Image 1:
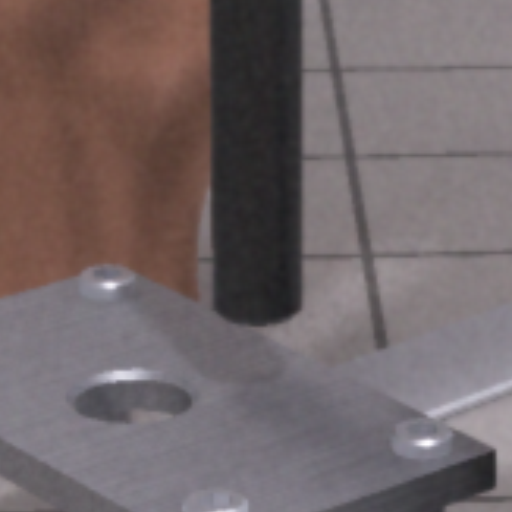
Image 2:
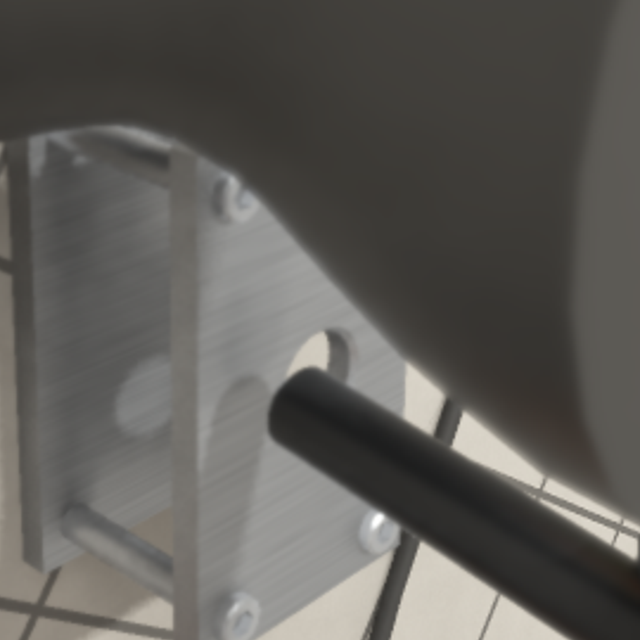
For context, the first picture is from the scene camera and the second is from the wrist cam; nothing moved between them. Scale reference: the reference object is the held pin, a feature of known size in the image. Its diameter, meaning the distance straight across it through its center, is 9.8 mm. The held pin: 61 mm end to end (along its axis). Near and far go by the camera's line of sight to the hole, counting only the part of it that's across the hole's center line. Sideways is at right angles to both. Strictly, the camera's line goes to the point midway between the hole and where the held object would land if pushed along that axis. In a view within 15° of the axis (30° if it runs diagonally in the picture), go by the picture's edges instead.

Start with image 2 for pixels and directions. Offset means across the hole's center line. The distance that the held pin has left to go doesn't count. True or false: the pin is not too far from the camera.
True

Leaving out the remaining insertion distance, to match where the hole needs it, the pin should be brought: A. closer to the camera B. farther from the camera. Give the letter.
B

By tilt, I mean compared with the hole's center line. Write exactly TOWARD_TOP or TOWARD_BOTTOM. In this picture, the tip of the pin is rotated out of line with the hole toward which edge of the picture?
TOWARD_TOP

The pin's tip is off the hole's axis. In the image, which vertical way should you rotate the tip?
Down

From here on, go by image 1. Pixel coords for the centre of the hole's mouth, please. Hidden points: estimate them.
[132, 396]

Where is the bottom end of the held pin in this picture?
[257, 315]

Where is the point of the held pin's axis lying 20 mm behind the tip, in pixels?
[257, 134]

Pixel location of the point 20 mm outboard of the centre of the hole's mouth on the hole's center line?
[126, 221]

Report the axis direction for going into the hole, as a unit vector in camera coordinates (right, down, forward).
[-0.03, 0.91, 0.41]

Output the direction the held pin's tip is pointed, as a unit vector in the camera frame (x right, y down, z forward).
[-0.03, 0.95, 0.32]

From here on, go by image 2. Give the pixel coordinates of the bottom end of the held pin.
[293, 402]

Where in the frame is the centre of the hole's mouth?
[321, 381]

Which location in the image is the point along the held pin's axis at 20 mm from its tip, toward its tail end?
[419, 482]

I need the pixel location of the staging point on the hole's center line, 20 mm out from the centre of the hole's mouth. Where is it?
[446, 438]

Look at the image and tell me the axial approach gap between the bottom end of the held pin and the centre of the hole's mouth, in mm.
7.6

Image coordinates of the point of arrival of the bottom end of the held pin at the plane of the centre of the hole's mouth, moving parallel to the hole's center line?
[247, 380]

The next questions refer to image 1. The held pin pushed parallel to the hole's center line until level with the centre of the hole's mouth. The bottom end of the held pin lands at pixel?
[259, 379]

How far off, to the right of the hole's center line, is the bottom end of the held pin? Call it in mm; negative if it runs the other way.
13.5
